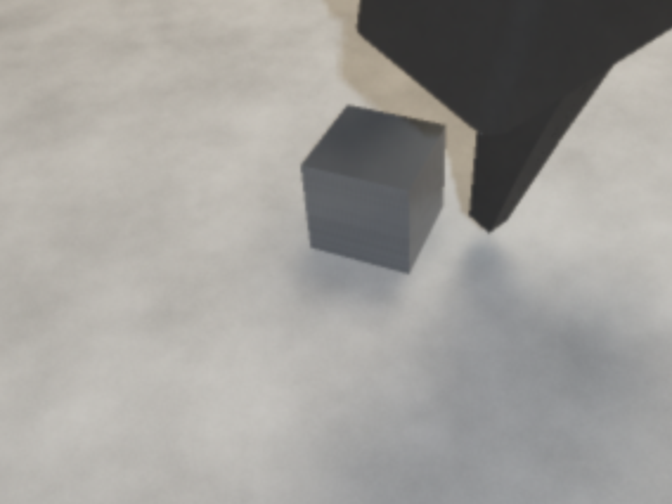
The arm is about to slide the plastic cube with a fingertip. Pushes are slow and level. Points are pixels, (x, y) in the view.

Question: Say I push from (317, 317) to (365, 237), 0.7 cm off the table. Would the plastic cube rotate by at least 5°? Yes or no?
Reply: No
